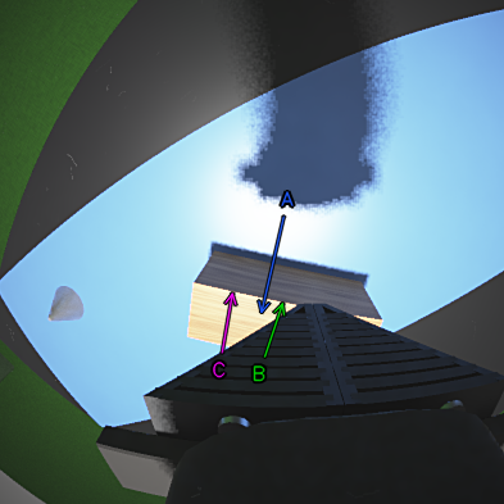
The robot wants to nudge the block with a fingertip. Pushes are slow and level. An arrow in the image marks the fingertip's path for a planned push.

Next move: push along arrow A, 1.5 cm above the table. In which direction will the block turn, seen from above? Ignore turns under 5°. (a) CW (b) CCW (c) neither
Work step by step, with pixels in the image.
The push goes from (283, 216) to (261, 312).
In the image, it goes mostly down.
The center of mass is at (283, 308). Projected to the push's height, it's at (283, 297).
The push's line passes left of the center of mass.
Pushing down, left of the center of mass, turns it counterclockwise.
Answer: b
